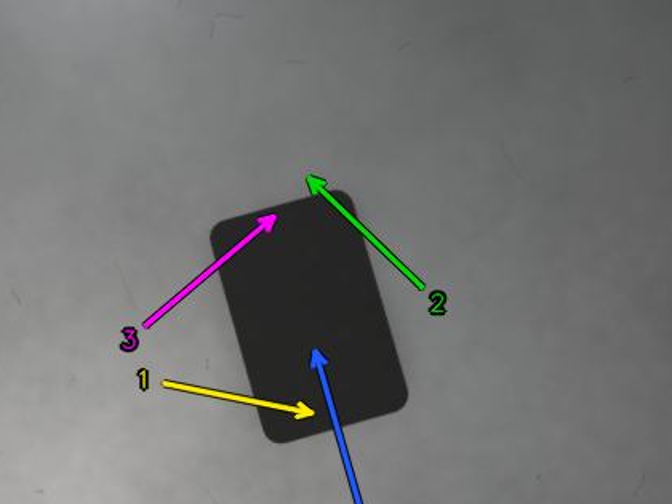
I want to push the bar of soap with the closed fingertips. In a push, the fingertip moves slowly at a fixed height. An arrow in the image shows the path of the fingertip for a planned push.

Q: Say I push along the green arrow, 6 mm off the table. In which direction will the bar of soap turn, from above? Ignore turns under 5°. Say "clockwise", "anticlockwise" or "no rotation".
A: anticlockwise
